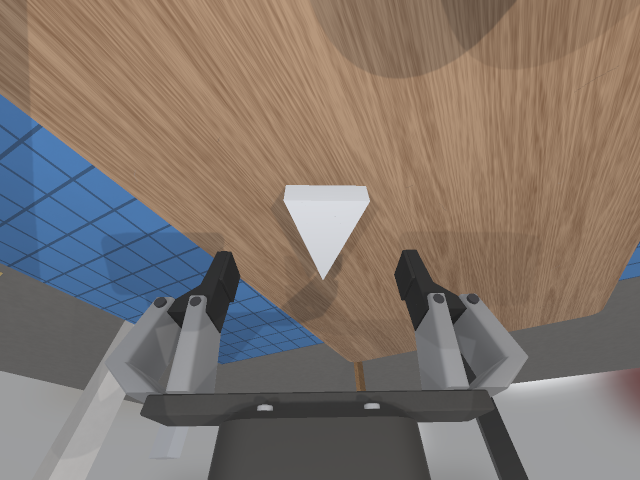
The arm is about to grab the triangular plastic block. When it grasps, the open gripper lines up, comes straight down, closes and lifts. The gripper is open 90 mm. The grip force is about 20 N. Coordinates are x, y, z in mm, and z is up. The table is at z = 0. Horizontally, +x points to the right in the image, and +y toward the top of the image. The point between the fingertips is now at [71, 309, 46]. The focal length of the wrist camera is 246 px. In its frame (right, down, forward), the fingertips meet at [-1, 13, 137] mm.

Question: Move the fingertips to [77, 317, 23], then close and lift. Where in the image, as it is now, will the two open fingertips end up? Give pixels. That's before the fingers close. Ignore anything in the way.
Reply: [252, 226] and [401, 225]

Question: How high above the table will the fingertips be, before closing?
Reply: 23 mm

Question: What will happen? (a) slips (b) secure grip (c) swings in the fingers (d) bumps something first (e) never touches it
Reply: e

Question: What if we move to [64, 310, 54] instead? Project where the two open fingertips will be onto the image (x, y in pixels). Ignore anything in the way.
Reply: [219, 275] and [388, 273]
